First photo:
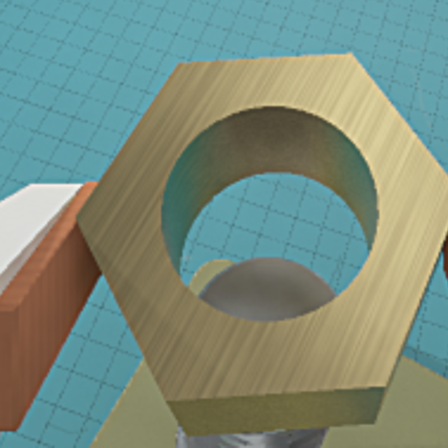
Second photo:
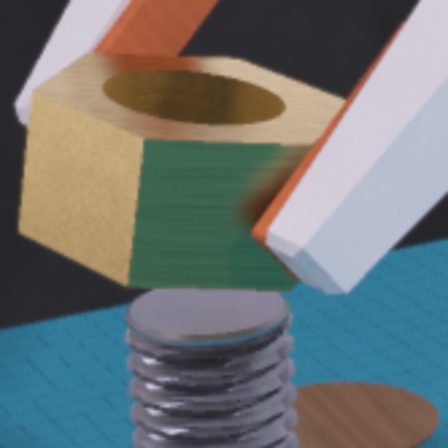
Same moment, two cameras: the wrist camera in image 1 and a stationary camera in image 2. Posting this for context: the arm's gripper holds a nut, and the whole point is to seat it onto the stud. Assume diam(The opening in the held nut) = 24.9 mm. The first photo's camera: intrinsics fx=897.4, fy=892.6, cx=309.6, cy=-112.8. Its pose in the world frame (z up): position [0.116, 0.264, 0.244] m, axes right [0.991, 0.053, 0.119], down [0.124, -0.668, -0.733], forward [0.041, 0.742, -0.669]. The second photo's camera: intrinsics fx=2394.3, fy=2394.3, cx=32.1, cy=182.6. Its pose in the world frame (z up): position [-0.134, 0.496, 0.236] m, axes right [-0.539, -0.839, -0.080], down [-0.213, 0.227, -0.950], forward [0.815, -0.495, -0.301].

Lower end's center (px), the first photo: (275, 263)
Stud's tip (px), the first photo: (269, 336)
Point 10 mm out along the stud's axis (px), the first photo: (276, 306)
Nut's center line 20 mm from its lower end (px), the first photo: (270, 206)
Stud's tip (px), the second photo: (207, 306)
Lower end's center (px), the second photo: (176, 238)
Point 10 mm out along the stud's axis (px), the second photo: (202, 238)
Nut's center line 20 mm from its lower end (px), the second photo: (193, 99)
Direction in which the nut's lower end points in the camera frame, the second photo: [-0.09, 0.94, 0.32]
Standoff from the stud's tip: 12 mm
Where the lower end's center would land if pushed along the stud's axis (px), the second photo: (182, 316)
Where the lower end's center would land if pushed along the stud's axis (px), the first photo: (267, 300)
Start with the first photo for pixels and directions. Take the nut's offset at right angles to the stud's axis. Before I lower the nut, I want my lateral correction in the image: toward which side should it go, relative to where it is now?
The right.
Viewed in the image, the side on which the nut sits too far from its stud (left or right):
Left
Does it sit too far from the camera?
Yes.
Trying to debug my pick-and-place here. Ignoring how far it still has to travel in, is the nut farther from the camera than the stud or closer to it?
Farther
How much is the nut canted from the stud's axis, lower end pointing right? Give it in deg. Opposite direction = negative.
+5
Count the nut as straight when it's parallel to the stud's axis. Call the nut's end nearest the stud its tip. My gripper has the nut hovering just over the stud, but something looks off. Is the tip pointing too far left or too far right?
Too far right.
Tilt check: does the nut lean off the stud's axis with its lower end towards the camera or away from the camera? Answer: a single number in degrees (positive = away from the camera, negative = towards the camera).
+8
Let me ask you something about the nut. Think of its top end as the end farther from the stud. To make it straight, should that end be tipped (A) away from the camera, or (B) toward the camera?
A
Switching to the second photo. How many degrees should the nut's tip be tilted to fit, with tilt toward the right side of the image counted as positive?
10°
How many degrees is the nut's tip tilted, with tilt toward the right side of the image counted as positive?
-10°
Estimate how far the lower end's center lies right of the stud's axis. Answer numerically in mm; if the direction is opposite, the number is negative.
-4
